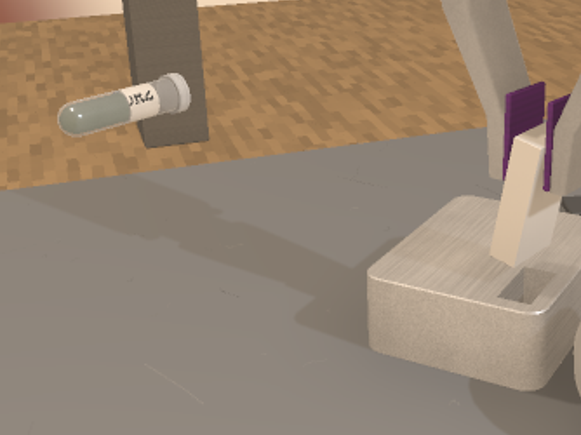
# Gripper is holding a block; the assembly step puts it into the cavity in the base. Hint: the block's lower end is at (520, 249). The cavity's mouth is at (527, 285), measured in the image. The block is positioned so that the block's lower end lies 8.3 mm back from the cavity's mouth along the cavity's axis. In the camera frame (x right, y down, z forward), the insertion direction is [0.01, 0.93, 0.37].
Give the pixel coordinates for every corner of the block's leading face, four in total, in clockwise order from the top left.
(488, 254), (526, 232), (550, 244), (513, 268)
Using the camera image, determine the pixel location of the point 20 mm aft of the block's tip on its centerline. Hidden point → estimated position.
(532, 194)
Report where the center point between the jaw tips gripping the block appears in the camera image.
(542, 177)
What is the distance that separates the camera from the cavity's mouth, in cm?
31.3 cm
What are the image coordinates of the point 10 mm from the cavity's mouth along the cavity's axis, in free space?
(528, 255)
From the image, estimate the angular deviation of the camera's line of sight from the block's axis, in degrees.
59 degrees
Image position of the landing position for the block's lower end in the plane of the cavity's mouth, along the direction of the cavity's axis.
(519, 273)
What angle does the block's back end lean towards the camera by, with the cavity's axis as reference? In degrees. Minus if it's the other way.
+6
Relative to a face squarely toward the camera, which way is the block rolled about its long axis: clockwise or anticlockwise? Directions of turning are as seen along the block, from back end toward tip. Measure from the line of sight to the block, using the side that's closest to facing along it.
clockwise
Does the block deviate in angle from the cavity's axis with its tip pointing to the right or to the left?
left
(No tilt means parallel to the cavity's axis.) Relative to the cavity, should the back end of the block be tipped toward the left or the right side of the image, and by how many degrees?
Toward the left side, 9 degrees
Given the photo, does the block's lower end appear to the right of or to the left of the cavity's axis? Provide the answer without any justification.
left
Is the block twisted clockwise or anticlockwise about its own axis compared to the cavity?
clockwise
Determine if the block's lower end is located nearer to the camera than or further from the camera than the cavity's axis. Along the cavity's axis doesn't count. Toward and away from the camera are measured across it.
further
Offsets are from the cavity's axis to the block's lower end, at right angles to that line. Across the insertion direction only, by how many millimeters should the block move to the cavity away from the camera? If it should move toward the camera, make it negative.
-7.5 mm
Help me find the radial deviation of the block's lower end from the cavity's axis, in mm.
8.0 mm
